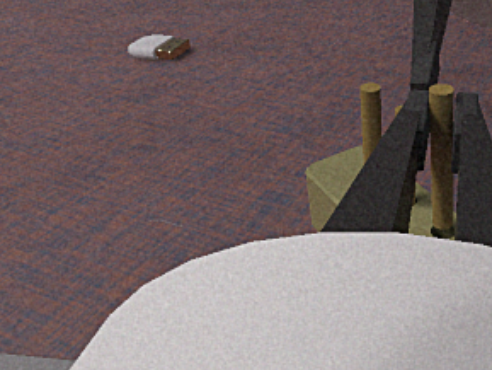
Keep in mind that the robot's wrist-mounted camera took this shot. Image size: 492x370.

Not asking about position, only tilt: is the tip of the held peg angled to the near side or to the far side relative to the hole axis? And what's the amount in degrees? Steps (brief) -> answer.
Tip at (443, 222)
30 mm back along its center line: (442, 134)
If it were straight, that would be at (447, 135)
The difference has a component of 0.3 px to the far side
At about 1.94 px/mm, that's 0.3 / 1.94 = 0.2 mm
Its top leans asin(0.2 / 30) = 0° that way
Answer: 0 degrees
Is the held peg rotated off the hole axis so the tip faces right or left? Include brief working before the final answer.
Tip at (443, 222)
30 mm back along its center line: (442, 134)
If it were straight, that would be at (447, 135)
The difference has a component of 5.9 px left
At about 3.77 px/mm, that's 5.9 / 3.77 = 1.6 mm
Its top leans asin(1.6 / 30) = 3° that way, so its tip points right
Answer: Right
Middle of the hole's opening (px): (442, 231)
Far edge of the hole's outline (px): (443, 223)
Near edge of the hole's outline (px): (442, 239)
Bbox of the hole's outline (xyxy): [430, 223, 455, 239]
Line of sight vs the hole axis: 49 degrees
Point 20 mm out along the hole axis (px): (445, 176)
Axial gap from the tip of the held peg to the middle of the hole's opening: 2.4 mm
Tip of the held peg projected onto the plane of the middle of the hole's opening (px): (442, 228)
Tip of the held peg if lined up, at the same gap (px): (443, 225)
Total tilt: 3 degrees
